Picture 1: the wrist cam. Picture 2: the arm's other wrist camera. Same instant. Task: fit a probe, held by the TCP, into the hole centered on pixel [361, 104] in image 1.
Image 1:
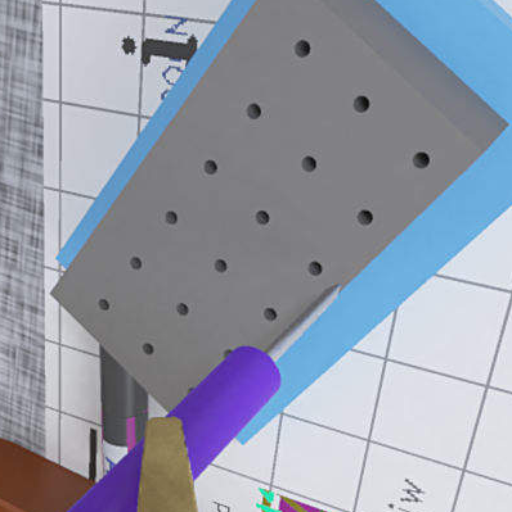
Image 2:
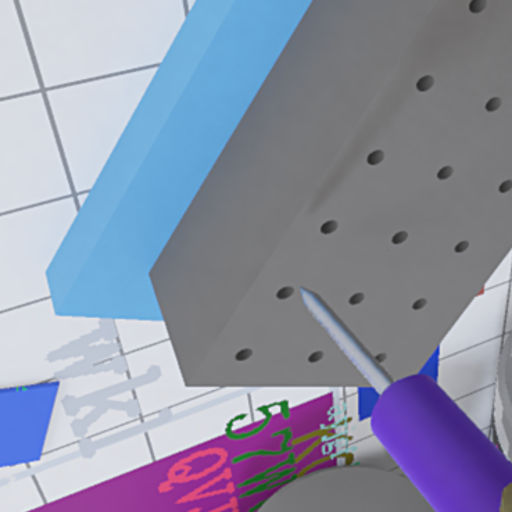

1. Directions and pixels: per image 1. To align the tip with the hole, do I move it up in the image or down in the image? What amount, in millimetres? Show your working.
Tip at (340, 284), hole at (361, 104)
Gap along the axis ≈ 8.7 mm
Pushed straight in, it lands at (353, 269)
Its miss has a component of 164.9 px down in the image
Scale that way ≈ 5.19 px/mm
Offset = 164.9 / 5.19 = 31.8 mm
=> 31.8 mm up
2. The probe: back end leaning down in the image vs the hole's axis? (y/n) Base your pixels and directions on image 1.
Yes
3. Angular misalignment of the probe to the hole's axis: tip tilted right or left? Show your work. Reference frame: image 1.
Tip at (340, 284)
50 mm back along its center line: (190, 436)
If it were straight, that would be at (232, 394)
The difference has a component of 45.5 px left
At about 6.21 px/mm, that's 45.5 / 6.21 = 7.3 mm
Its back end leans asin(7.3 / 50) = 8° that way, so its tip points right
=> Right
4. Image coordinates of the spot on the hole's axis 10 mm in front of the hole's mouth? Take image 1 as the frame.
(344, 113)
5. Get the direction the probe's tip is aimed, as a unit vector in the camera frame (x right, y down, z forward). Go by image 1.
[0.61, -0.54, 0.58]
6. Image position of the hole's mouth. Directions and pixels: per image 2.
(315, 356)
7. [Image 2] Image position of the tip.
(300, 287)
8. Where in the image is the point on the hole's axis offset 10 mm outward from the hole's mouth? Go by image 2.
(335, 399)
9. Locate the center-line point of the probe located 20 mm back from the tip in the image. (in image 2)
(364, 360)
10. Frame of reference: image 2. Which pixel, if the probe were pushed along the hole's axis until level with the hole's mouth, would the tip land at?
(282, 248)
